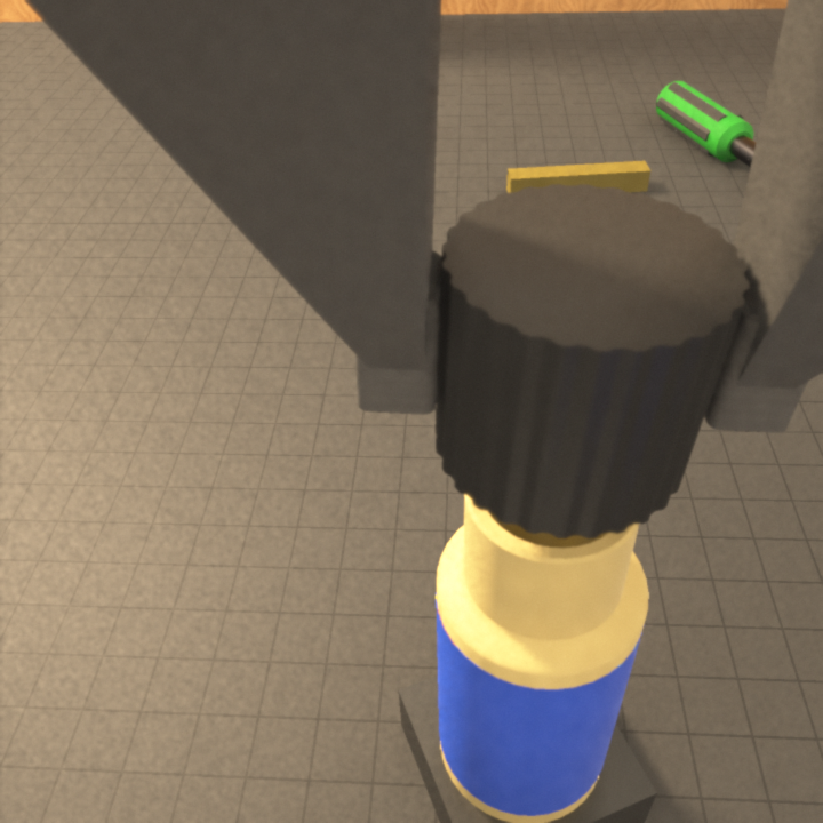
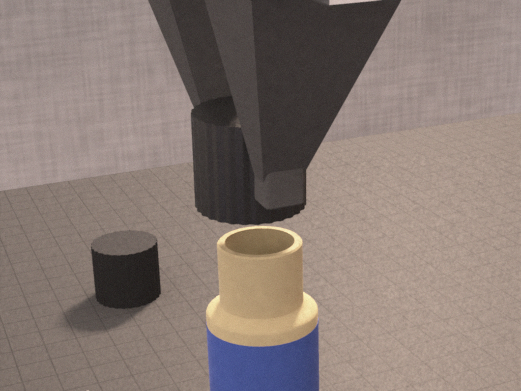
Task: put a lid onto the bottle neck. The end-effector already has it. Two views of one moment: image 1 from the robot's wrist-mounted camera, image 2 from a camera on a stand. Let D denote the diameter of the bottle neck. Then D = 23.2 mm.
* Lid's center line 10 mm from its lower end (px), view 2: [249, 167]
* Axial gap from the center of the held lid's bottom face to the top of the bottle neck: 11.1 mm
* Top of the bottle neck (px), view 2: [259, 241]
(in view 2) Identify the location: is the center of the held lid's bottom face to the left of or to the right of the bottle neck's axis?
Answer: Left
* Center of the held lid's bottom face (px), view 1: [557, 440]
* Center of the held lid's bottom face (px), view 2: [250, 203]
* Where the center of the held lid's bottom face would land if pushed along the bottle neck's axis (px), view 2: [252, 241]
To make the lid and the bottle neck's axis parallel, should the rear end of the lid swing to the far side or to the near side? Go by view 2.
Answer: Far side
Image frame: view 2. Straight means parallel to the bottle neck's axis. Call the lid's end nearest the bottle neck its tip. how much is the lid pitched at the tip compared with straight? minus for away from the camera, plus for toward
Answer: -2.3°
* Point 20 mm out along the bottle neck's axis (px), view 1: [567, 373]
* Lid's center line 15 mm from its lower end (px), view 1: [576, 342]
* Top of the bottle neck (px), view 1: [552, 489]
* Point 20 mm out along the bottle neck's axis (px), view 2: [257, 170]
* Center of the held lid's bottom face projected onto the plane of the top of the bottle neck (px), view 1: [550, 501]
